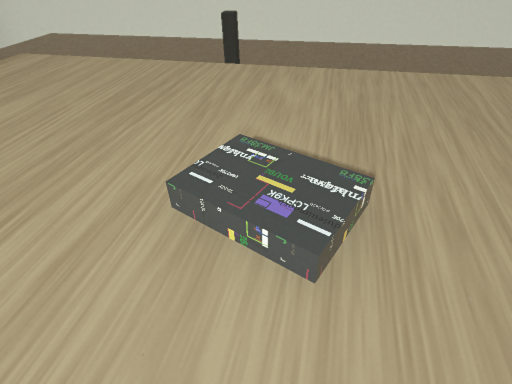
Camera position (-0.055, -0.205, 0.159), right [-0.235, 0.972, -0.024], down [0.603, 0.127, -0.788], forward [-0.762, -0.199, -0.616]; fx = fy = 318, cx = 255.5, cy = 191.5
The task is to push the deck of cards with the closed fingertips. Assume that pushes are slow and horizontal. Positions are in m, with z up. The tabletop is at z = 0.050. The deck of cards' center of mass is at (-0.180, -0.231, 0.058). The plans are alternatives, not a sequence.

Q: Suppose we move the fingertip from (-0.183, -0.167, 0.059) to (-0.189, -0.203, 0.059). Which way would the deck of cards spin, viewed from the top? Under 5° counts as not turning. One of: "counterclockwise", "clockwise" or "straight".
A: counterclockwise

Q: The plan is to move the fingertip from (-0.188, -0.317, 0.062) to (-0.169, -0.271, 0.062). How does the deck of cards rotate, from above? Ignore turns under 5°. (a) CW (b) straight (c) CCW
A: c

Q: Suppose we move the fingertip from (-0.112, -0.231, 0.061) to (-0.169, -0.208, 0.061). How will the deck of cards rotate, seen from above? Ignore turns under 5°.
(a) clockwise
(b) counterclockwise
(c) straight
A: b

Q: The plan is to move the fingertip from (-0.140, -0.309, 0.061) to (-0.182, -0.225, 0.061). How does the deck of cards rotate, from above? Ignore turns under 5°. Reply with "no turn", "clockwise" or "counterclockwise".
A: clockwise

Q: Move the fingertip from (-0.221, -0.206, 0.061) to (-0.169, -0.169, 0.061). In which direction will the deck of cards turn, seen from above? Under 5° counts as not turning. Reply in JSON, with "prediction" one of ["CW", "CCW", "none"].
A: {"prediction": "CW"}

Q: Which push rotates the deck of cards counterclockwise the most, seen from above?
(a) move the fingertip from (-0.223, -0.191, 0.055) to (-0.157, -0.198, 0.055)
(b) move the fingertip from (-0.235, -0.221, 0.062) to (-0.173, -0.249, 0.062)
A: (b)

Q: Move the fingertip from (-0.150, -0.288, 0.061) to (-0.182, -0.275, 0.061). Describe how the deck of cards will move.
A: It slides, and turns clockwise by about 25° (seen from above).
